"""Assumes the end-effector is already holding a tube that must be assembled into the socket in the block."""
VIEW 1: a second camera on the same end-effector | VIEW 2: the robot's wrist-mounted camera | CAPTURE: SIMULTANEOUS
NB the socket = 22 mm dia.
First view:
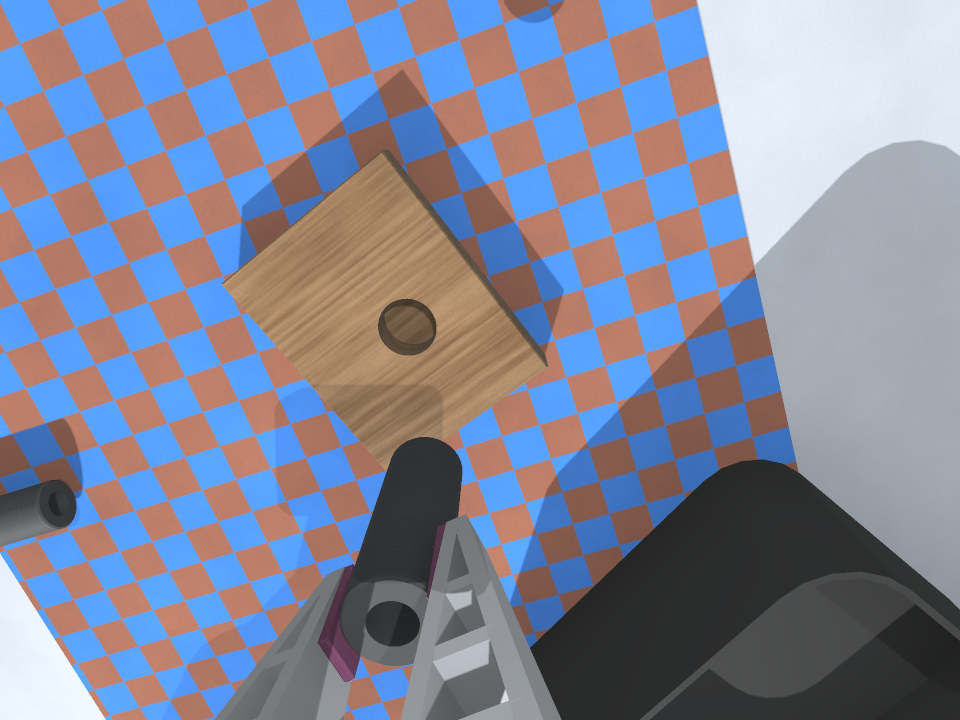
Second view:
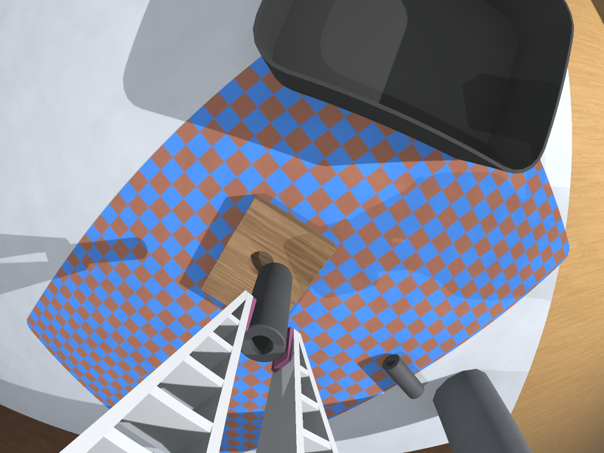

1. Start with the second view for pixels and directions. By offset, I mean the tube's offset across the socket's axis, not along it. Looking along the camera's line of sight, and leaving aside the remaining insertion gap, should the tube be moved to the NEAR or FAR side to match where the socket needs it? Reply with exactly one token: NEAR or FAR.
FAR
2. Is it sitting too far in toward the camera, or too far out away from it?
Too far in toward the camera
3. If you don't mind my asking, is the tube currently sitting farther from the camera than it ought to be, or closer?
closer
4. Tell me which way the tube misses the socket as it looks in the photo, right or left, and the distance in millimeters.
Right, 12 millimeters
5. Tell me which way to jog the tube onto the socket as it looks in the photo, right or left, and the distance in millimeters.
Left, 12 millimeters
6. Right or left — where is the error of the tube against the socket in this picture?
Right
